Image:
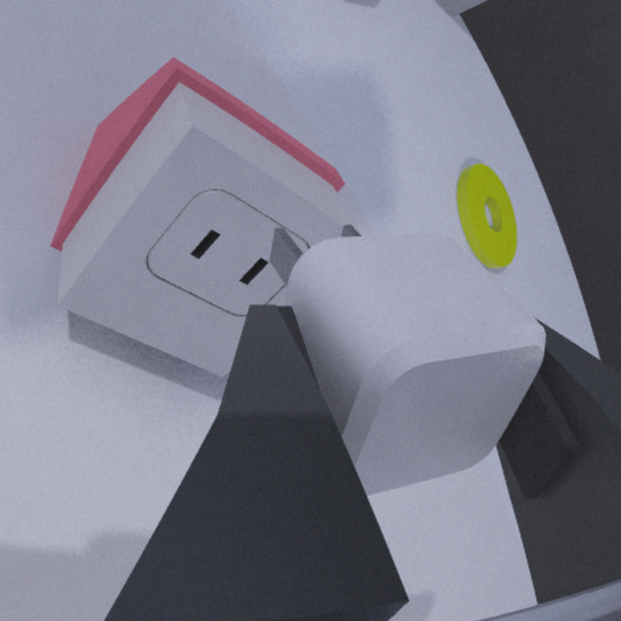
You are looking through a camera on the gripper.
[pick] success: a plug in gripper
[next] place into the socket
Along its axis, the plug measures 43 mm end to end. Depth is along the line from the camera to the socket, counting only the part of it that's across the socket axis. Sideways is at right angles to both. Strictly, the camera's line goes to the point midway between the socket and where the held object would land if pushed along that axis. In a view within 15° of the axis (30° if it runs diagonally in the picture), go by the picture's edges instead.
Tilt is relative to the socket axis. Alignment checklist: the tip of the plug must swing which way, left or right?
right
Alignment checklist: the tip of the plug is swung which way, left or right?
left
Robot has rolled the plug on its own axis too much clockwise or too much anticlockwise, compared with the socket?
anticlockwise
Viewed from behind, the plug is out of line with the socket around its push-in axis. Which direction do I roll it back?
Clockwise
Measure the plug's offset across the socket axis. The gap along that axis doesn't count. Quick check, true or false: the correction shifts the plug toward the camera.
False
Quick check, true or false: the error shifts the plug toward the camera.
True
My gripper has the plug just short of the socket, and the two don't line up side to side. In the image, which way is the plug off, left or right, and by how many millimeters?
Right, 14.9 mm
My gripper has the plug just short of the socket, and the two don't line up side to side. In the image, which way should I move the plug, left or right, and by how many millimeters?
Left, 14.9 mm
